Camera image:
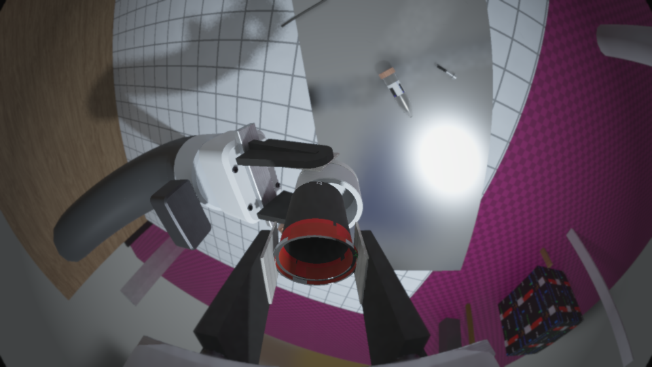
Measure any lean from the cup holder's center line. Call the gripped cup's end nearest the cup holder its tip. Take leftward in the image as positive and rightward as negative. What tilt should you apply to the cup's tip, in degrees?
-3°
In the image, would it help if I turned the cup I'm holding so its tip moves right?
Yes
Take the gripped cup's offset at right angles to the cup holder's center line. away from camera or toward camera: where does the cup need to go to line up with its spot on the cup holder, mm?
away from camera, 4.6 mm
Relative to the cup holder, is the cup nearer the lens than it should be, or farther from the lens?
Nearer
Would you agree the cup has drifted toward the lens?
Yes
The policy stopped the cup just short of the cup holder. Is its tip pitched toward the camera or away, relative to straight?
Its tip is pitched toward the camera.
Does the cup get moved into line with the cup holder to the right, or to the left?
right
